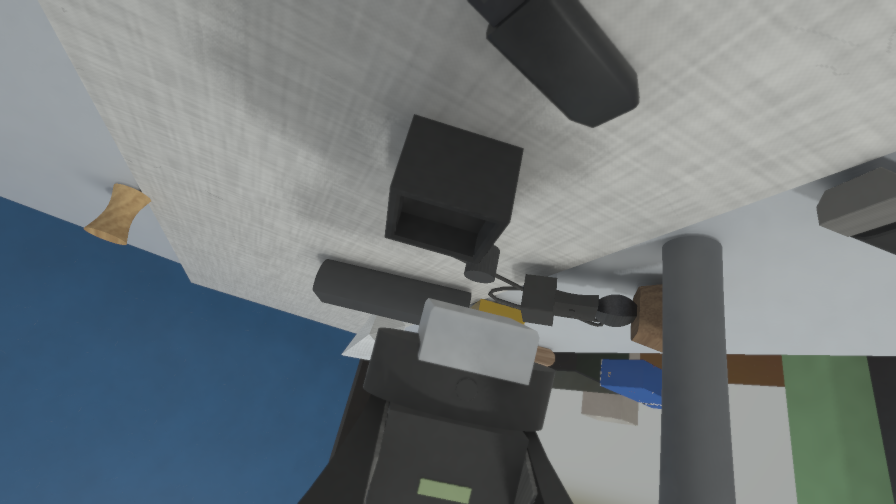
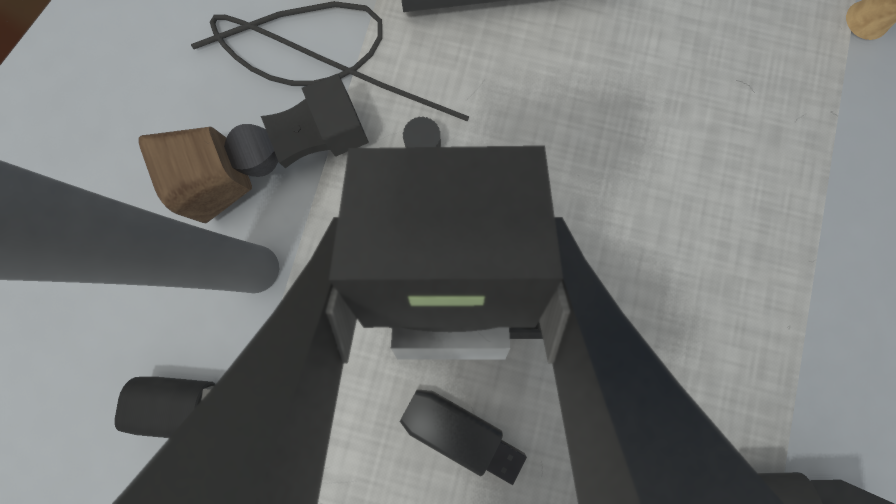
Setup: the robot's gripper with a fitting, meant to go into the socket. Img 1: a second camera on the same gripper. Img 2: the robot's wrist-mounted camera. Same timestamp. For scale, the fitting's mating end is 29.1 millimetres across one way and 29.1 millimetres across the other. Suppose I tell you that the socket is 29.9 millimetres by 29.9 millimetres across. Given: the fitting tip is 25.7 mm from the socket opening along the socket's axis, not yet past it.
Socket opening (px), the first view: (440, 231)
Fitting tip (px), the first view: (477, 312)
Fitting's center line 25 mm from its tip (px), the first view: (456, 397)
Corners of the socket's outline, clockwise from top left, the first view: (399, 196), (496, 225), (472, 259), (393, 237)
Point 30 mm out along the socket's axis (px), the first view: (417, 318)
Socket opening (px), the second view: (495, 286)
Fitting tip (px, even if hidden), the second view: (451, 310)
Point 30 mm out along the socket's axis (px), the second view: (508, 282)
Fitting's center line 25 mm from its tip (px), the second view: (449, 274)
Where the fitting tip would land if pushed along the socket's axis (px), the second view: (450, 309)
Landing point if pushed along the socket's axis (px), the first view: (492, 235)
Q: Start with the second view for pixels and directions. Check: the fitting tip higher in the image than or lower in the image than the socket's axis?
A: Lower
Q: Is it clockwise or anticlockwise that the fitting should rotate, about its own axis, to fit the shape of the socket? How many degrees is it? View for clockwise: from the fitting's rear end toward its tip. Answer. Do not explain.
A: 0.0°
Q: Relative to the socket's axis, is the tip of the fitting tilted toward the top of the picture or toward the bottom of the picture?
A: Down
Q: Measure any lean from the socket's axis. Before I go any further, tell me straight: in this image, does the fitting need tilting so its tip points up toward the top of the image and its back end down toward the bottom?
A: Yes
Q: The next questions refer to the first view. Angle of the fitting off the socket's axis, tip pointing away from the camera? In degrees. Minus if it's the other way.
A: -19.8
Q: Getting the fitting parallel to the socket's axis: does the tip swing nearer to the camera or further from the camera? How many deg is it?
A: 19.8° further
